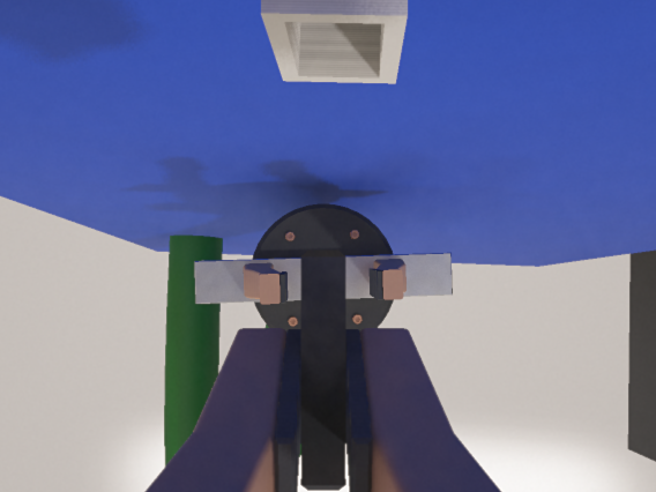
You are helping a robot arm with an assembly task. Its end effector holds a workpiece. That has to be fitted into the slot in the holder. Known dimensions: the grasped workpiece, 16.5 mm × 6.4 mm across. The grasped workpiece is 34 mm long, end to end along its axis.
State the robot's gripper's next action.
Tilt the workpiece's tail end 2° left, pivoting on its tip. Roll it 3° counterclockwise, as seen from its tail end. Move the workpiece 7.3 mm to the near side. Then guide it straight in.
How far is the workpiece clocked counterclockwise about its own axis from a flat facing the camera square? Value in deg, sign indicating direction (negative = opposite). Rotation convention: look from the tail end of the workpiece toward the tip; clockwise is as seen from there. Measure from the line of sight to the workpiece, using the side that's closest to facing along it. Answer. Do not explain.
0
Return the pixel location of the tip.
(323, 253)
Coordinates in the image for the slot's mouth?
(336, 52)
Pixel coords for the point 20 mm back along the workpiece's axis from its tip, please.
(323, 383)
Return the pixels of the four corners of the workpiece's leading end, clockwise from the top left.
(308, 250), (338, 250), (336, 255), (309, 255)
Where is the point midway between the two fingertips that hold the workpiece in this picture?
(323, 362)
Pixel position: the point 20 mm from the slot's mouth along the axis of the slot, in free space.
(331, 187)
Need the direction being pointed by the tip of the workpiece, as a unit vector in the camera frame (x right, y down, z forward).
[0.00, -1.00, 0.06]
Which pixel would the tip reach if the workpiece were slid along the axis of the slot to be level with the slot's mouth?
(330, 68)
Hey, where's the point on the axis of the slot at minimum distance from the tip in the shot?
(329, 250)
